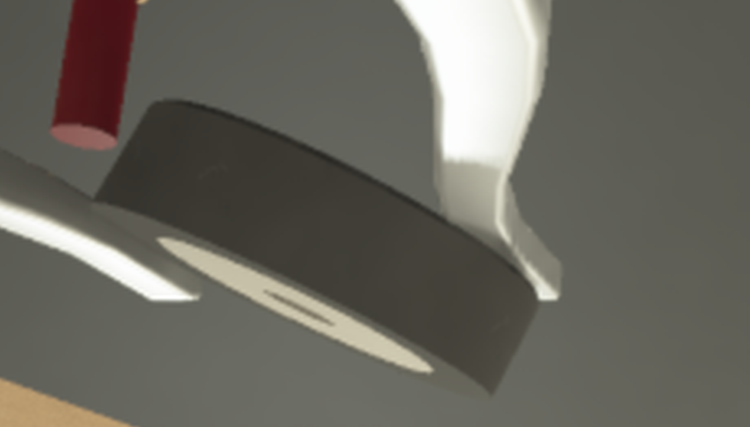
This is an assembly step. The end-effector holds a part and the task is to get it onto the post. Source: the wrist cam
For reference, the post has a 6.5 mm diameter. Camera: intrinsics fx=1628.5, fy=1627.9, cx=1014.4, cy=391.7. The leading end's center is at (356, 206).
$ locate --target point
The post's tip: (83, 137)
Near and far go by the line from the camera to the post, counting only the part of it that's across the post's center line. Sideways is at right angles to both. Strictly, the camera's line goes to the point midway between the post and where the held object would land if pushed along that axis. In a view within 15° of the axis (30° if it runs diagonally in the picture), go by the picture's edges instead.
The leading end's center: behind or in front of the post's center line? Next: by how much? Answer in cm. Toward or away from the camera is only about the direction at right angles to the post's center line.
2.18 cm in front
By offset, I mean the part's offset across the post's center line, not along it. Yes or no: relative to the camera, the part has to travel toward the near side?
No
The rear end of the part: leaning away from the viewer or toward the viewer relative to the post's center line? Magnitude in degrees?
12° away
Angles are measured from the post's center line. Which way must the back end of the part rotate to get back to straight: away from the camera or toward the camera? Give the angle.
Toward the camera, 12°
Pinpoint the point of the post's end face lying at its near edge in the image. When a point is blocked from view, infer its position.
(83, 126)
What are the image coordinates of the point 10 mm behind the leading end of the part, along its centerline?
(309, 290)
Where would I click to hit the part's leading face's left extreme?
(153, 101)
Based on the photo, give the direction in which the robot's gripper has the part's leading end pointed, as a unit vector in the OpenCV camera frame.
[0.39, -0.89, 0.23]
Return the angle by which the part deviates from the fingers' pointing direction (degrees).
89
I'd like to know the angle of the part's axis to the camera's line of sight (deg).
81
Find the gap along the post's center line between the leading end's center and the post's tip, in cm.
1.10
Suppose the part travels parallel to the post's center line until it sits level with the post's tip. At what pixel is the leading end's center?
(367, 111)
